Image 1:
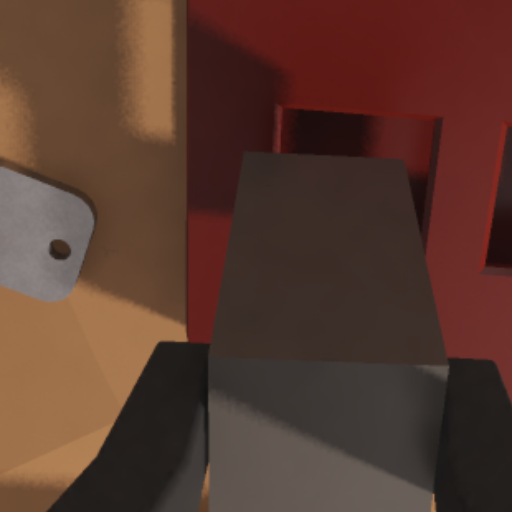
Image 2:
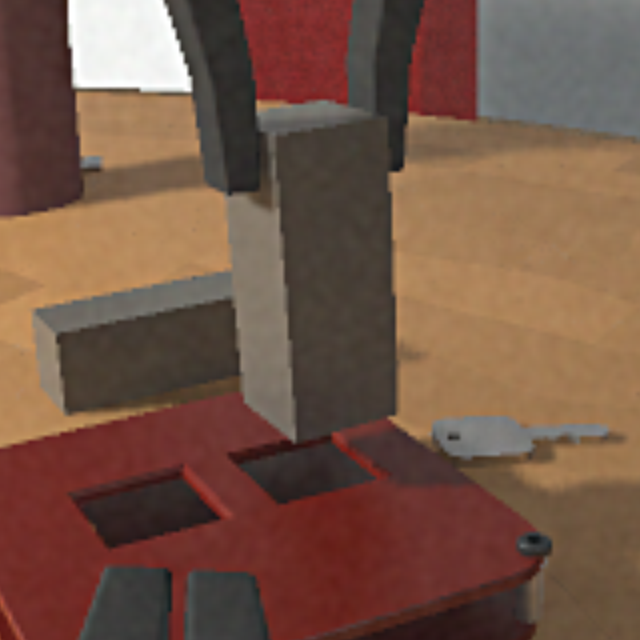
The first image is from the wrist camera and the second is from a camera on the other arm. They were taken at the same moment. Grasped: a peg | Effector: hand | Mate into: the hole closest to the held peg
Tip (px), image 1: [320, 229]
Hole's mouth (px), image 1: [352, 189]
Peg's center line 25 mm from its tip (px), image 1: [321, 306]
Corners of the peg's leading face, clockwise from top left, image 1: [244, 151], [404, 159], [391, 302], [242, 295]
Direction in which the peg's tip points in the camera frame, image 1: [-0.03, -0.51, 0.86]
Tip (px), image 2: [319, 407]
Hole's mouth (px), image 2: [307, 464]
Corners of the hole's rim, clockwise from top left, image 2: [231, 454], [331, 431], [386, 474], [281, 501]
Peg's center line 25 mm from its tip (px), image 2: [312, 290]
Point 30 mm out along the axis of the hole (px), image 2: [303, 323]
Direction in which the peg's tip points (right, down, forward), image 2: [0.10, 0.83, 0.55]
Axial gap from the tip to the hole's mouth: 10.3 mm
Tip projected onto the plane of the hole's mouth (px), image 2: [320, 454]
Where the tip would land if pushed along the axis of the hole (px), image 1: [322, 204]

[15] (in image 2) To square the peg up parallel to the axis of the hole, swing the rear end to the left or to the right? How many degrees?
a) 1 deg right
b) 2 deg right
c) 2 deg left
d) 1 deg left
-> b

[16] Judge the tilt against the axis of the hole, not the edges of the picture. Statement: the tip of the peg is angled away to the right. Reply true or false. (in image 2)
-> true

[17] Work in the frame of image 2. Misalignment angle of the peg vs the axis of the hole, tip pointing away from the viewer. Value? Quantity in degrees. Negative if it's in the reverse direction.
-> 1

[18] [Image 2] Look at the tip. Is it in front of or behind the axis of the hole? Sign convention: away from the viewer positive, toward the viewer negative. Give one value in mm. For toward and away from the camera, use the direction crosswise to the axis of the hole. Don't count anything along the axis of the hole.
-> 4.5

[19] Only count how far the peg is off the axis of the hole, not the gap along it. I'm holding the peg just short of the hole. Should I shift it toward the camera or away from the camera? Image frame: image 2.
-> I should shift it toward the camera.
